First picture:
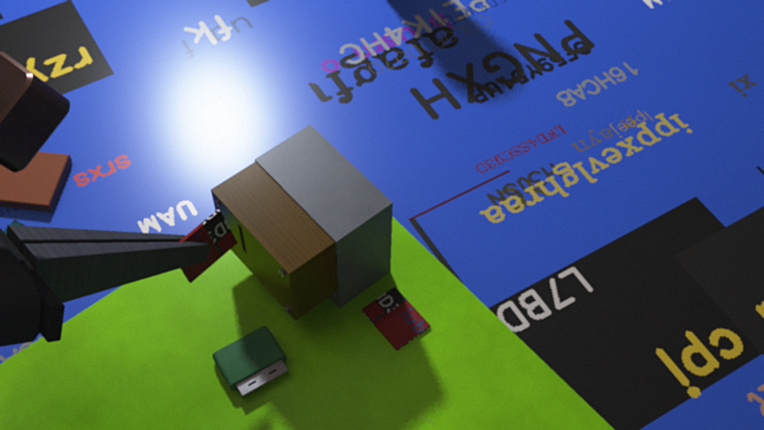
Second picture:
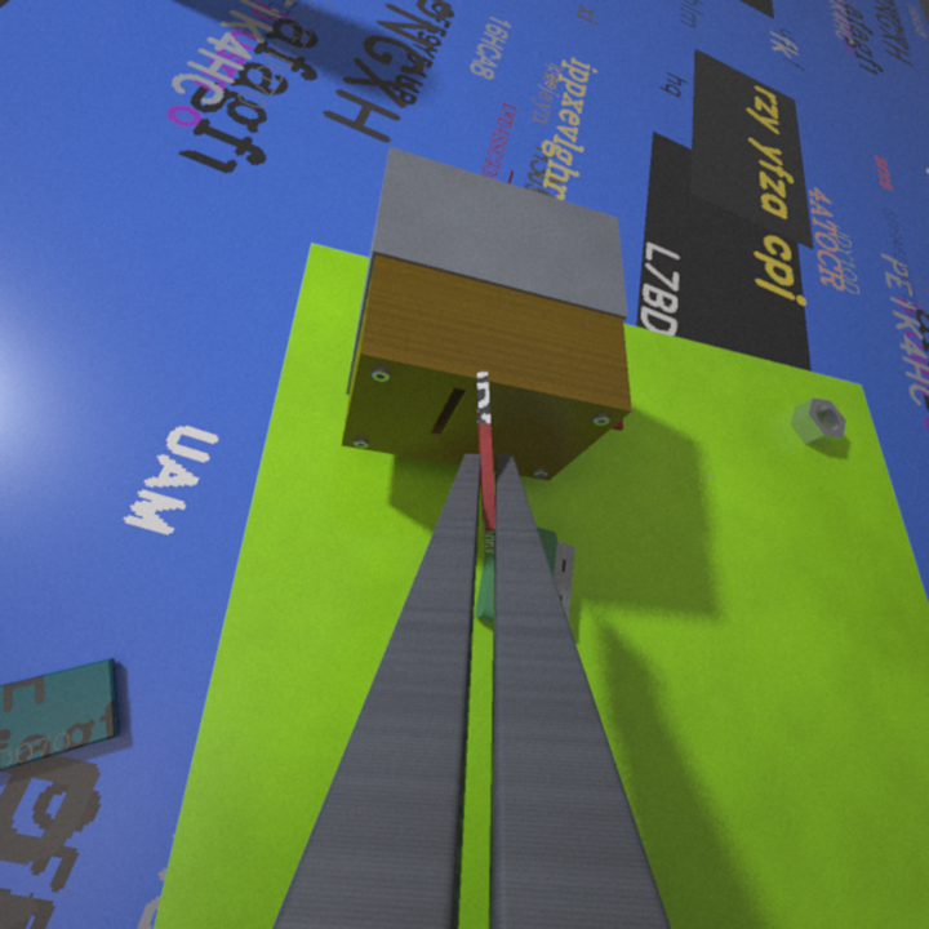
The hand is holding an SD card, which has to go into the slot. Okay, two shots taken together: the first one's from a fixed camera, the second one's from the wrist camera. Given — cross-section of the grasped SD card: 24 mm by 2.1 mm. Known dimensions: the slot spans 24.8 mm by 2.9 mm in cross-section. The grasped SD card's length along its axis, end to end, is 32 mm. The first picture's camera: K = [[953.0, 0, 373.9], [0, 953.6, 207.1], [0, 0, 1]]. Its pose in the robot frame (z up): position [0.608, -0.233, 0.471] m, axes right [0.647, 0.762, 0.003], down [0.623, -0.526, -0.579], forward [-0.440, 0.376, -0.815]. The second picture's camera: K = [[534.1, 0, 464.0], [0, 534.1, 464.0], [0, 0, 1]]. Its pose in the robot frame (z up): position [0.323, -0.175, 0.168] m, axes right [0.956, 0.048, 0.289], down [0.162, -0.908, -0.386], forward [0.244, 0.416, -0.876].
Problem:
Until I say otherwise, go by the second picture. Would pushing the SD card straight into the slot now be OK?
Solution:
Not yet. Tilt the SD card's back end 4.8° left and 4.9° to the near side, pivoting on its leading end. Turn it 18.4° clockwise, as seen from its back end. Move the SD card 8 mm left and 21 mm to the far side. Then push it straight in.
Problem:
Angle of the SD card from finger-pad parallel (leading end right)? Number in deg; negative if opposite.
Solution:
-4.5
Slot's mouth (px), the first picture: (242, 239)
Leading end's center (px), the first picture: (228, 226)
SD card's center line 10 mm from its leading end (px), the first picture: (213, 238)
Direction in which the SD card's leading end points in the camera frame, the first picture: [0.69, -0.62, 0.37]
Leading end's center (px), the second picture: (482, 399)
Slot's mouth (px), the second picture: (447, 414)
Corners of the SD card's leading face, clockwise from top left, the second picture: (477, 372), (487, 371), (486, 421), (477, 421)
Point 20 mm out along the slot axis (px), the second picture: (442, 484)
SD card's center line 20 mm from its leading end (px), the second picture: (486, 485)
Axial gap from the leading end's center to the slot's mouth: 8 mm
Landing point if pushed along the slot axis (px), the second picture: (483, 370)
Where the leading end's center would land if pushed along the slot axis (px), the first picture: (240, 218)
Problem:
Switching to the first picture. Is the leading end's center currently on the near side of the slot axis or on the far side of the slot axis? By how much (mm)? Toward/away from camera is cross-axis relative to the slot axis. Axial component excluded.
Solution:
20 mm to the near side
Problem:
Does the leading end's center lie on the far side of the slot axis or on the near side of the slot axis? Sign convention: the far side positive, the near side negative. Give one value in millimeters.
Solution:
-20
